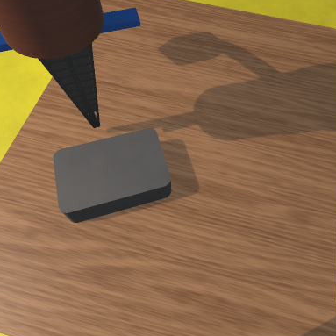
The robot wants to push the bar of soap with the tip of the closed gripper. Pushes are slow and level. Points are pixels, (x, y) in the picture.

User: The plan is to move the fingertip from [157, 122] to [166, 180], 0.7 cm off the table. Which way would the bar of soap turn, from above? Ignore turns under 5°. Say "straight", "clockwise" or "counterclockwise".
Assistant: clockwise
